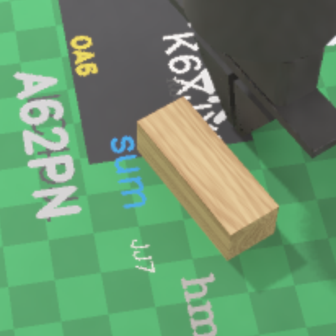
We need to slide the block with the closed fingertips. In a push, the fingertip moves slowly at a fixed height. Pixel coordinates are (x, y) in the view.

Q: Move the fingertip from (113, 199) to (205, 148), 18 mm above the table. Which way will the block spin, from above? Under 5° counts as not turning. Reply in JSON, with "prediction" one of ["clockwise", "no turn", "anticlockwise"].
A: {"prediction": "clockwise"}

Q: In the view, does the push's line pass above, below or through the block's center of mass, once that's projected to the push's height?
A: Above it

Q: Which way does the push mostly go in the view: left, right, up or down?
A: right
